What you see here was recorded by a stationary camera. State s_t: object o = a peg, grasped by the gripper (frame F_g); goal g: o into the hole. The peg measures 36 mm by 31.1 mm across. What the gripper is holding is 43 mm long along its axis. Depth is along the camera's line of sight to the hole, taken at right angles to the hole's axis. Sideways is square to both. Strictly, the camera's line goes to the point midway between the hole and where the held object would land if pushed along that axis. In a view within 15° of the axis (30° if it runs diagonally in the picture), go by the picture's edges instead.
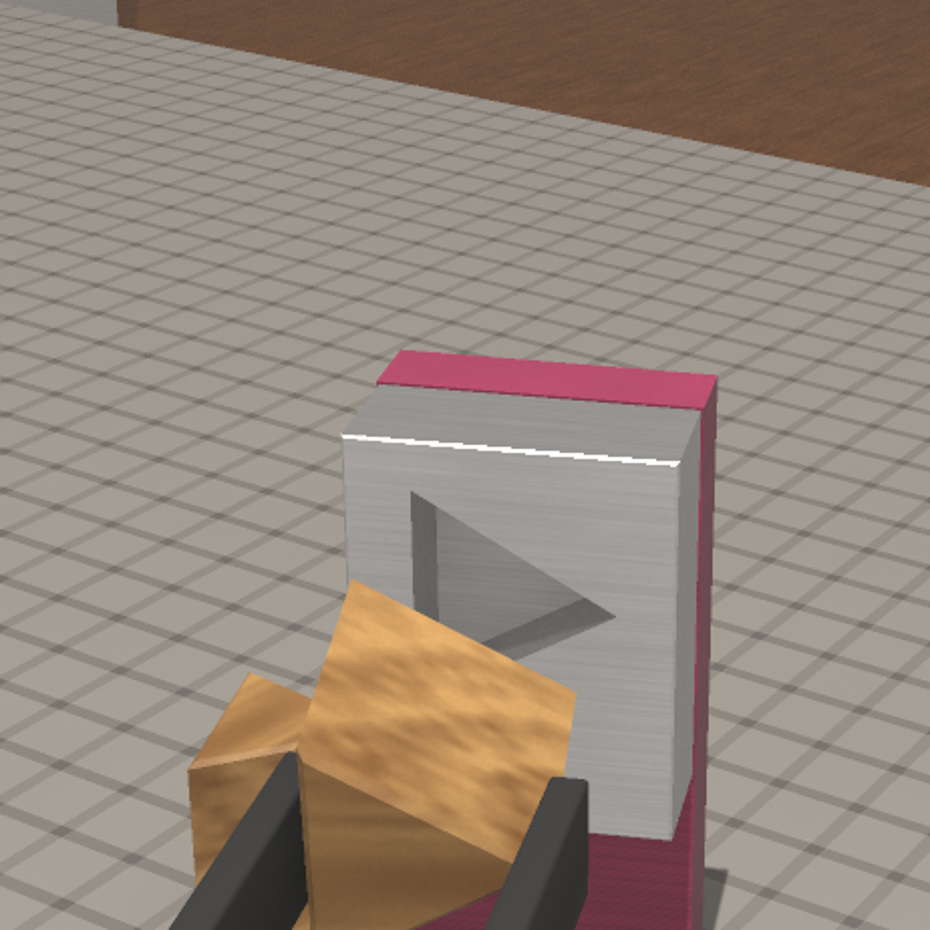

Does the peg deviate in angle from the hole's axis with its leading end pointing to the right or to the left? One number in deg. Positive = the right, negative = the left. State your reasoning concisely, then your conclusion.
Leading end at (432, 685)
30 mm back along its center line: (400, 809)
If it were straight, that would be at (374, 792)
The difference has a component of 31.4 px to the right
At about 7.58 px/mm, that's 31.4 / 7.58 = 4.1 mm
Its tail end leans asin(4.1 / 30) = 8° that way, so its leading end points to the left
Final answer: -8

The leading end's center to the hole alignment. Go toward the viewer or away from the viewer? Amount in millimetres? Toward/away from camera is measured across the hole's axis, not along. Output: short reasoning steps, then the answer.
Leading end at (432, 685), hole at (480, 605)
Gap along the axis ≈ 28.2 mm
Pushed straight in, it lands at (479, 598)
Its miss has a component of 5.3 px toward the viewer
Scale that way ≈ 5.65 px/mm
Offset = 5.3 / 5.65 = 0.9 mm
Final answer: Away, 0.9 mm

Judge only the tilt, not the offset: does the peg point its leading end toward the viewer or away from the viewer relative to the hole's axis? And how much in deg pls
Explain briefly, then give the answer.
Leading end at (432, 685)
30 mm back along its center line: (400, 809)
If it were straight, that would be at (374, 792)
The difference has a component of 3.9 px away from the viewer
At about 6.31 px/mm, that's 3.9 / 6.31 = 0.6 mm
Its tail end leans asin(0.6 / 30) = 1° that way, so its leading end points toward the viewer
Final answer: Toward, 1°
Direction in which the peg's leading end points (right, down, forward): [-0.01, -0.47, 0.88]
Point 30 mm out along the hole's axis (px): (431, 698)
